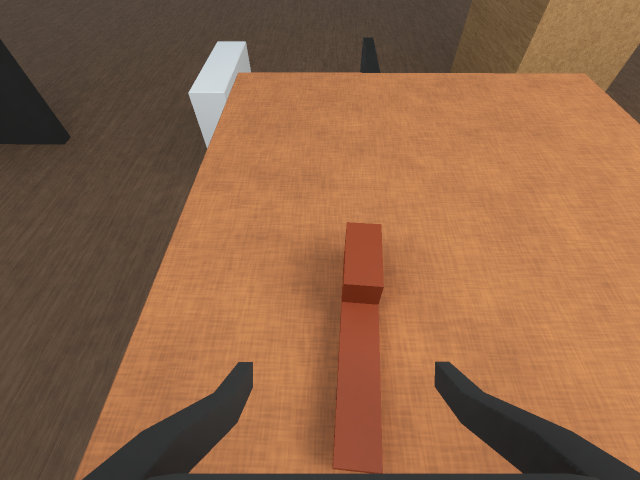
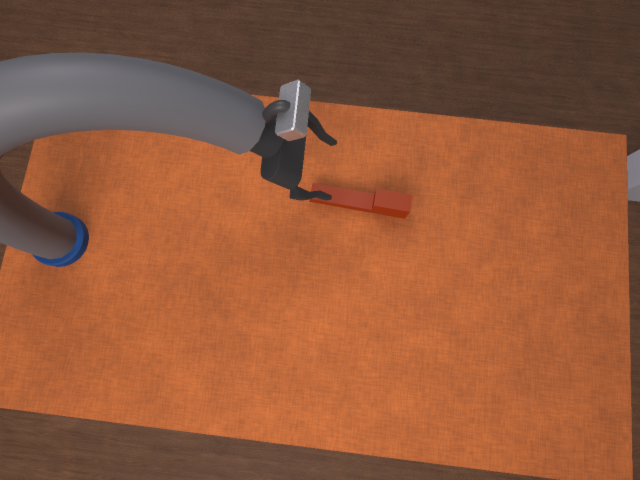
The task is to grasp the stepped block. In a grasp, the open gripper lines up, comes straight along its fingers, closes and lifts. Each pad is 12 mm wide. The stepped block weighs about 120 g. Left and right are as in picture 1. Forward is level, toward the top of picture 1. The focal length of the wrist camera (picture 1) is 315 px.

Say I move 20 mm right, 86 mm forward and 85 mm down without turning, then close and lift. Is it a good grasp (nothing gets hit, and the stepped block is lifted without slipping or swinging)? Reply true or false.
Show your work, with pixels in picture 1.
Open fingertips: (309, 294) and (407, 293)
Their height above the table: 9 mm
Way in: clear.
The fingers overlap it by 28 mm from their tips.
Width at the pads: 29 mm
Once gripped, the pads press on it head-on.
Weight: about 120 g
Center of mass: (359, 309)
The pads can hold that.
Answer: true

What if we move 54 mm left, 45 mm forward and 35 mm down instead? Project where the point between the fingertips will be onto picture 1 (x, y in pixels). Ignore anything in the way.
(249, 314)

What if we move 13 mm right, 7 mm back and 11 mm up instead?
(377, 386)

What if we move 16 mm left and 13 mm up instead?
(306, 365)

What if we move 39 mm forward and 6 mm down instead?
(339, 300)
